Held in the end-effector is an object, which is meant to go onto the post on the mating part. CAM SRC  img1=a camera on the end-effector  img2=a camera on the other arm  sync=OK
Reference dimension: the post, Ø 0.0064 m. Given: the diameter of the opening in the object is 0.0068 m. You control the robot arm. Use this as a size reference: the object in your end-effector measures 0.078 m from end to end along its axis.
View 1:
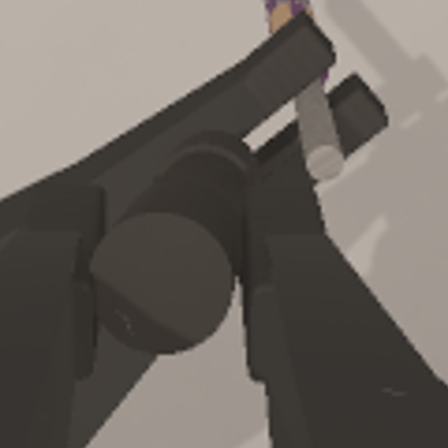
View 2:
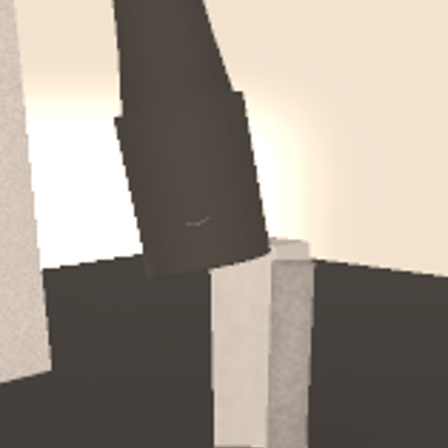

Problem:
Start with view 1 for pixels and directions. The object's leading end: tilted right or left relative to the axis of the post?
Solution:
right

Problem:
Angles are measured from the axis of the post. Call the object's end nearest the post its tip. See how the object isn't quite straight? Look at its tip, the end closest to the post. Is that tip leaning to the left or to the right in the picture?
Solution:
Right

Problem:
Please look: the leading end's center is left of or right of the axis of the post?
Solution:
left

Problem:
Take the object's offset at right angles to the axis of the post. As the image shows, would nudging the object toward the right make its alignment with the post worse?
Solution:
No

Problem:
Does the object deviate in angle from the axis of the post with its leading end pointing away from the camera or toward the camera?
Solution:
away
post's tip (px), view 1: (325, 163)
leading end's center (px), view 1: (213, 178)
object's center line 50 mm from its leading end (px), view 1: (184, 235)
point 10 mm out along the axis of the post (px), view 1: (330, 184)
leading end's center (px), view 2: (209, 265)
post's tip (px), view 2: (293, 262)
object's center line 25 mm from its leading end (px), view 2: (168, 55)
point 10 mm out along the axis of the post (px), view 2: (295, 190)
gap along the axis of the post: 1.9 mm
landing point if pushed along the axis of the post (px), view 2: (209, 280)
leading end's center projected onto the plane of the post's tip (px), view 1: (213, 174)

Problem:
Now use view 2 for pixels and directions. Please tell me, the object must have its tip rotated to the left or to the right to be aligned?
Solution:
To the left.

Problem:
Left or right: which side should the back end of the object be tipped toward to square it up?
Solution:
Right
